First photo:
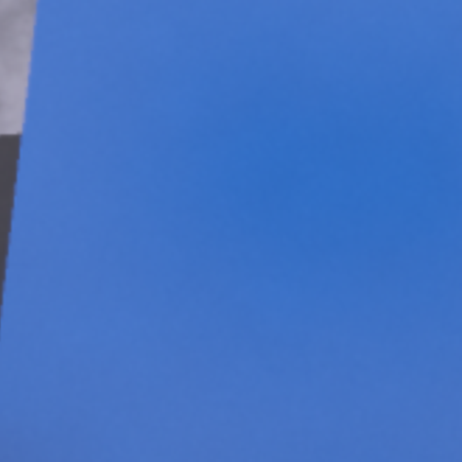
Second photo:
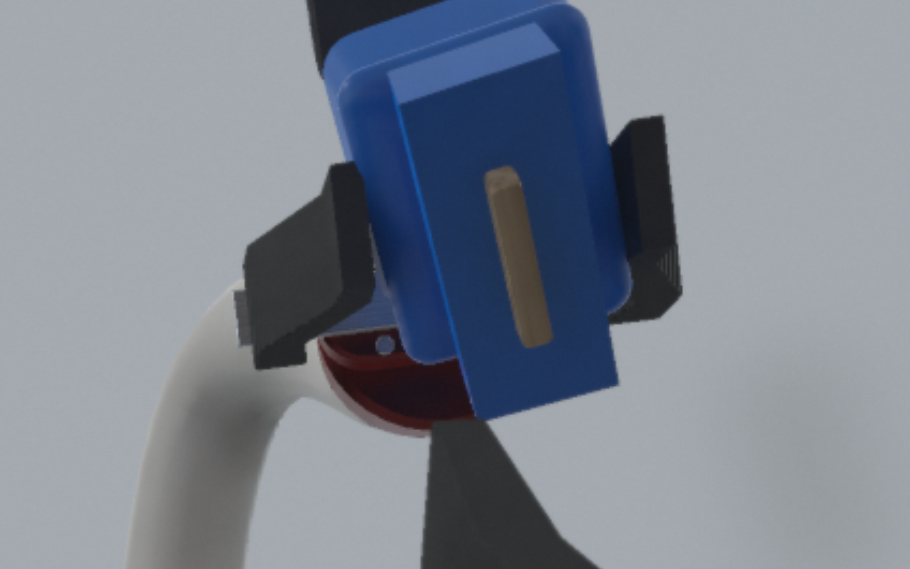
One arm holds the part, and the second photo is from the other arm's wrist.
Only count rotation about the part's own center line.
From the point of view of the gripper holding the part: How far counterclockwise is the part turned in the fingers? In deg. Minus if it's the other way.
-10
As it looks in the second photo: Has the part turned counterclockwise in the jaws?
yes
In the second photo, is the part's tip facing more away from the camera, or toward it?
toward
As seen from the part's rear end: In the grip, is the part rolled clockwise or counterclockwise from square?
clockwise
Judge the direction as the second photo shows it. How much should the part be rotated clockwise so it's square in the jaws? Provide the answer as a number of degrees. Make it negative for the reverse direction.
10
